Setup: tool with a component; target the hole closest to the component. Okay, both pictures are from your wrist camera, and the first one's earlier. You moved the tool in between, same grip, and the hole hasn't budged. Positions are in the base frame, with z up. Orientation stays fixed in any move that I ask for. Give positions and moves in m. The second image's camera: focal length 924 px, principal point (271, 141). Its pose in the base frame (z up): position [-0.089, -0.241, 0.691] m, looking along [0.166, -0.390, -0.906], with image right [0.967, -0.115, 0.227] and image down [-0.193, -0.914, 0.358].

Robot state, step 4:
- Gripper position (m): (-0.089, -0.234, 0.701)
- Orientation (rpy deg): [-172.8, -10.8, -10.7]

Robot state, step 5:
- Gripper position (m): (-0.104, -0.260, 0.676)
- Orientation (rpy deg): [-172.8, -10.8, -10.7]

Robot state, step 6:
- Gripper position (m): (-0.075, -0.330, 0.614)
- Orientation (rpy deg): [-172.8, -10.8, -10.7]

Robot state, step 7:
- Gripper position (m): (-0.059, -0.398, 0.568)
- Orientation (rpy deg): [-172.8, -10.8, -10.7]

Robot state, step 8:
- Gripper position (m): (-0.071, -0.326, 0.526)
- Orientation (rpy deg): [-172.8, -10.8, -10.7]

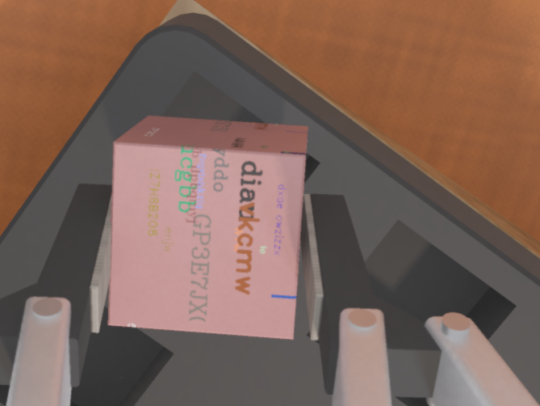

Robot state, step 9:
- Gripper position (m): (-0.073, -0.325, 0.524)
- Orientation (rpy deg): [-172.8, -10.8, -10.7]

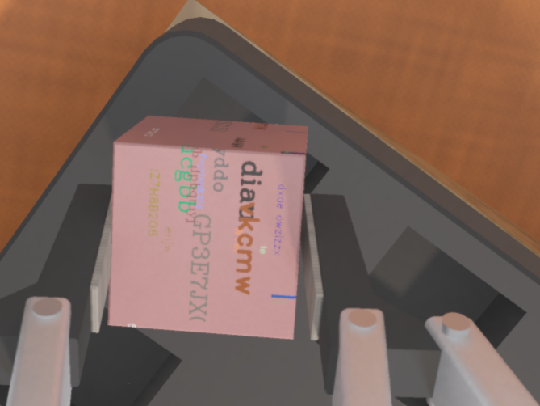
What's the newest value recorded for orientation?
[-172.8, -10.8, -10.7]

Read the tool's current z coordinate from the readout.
0.524
